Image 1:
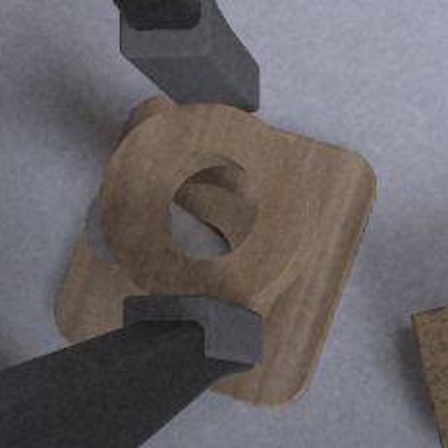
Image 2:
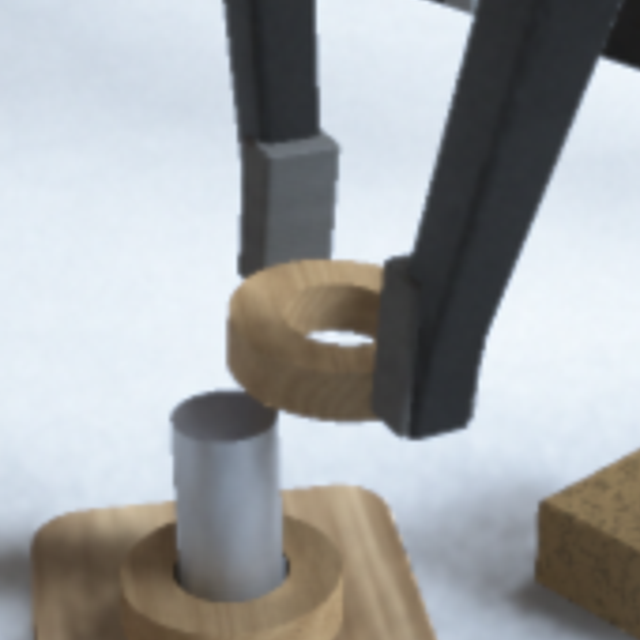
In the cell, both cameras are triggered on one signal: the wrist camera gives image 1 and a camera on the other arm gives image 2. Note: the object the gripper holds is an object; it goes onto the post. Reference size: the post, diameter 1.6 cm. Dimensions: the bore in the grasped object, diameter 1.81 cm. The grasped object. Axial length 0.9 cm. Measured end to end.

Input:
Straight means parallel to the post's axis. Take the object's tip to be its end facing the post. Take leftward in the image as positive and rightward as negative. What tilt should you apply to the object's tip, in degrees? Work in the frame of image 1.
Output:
-2.6°

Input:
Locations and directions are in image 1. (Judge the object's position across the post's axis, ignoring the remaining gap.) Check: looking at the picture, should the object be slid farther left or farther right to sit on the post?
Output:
Farther left

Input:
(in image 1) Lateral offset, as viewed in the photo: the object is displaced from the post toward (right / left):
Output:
Right

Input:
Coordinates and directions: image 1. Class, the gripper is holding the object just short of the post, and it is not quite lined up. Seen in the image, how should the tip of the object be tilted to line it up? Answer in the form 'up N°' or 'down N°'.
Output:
down 5.2°

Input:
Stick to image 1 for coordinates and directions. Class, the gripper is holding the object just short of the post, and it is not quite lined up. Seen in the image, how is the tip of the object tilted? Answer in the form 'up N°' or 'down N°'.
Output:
up 5.2°
